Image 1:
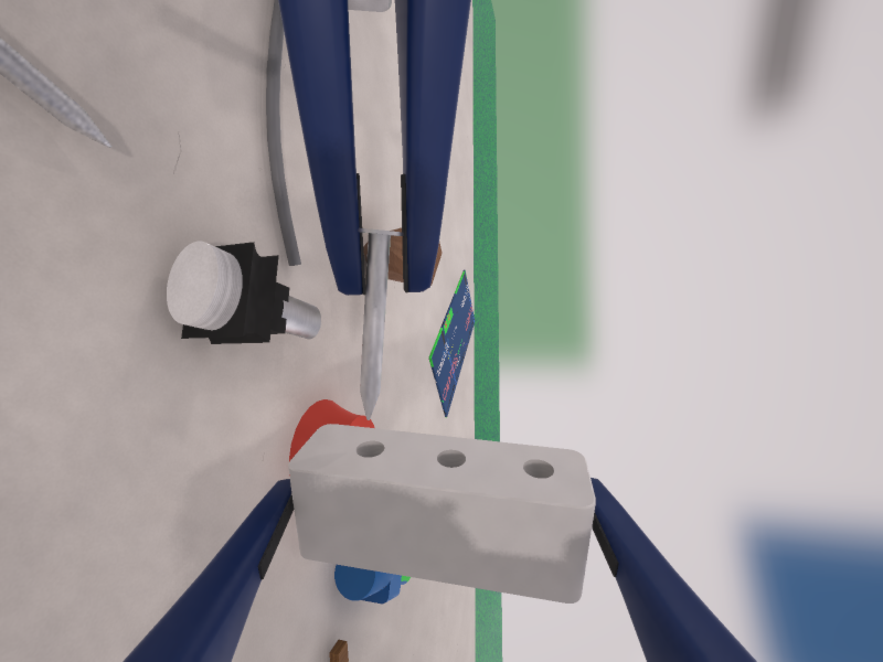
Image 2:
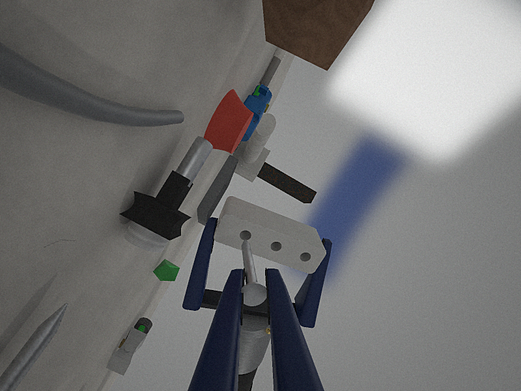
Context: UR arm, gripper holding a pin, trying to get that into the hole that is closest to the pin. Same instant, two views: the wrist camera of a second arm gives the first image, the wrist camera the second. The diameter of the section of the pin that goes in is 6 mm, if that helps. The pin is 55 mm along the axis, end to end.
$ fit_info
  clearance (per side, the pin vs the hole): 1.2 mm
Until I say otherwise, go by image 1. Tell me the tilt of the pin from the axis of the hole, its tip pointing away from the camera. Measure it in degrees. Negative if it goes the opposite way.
-5
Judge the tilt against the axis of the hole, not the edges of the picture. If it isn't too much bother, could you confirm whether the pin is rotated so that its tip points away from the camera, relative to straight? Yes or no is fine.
No
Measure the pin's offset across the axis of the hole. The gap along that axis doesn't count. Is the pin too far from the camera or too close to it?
Too far from the camera, by 2.1 mm.
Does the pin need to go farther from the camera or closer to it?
Closer to the camera, by 2.1 mm.
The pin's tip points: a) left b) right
a
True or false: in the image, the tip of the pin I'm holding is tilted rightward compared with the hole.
False
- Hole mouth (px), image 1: (370, 448)
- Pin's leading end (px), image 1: (368, 419)
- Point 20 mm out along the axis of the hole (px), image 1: (366, 388)
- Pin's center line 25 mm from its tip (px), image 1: (373, 338)
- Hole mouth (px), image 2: (245, 235)
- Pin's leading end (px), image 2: (244, 239)
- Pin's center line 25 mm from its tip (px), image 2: (248, 259)
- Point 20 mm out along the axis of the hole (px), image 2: (244, 252)
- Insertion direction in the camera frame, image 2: [-0.02, -0.39, 0.92]
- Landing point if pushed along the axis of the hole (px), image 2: (245, 232)
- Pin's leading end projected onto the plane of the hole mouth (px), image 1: (369, 444)
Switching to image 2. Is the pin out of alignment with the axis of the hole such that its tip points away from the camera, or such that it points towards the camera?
Away
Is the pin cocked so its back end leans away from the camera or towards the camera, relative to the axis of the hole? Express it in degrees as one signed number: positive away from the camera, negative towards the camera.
-6
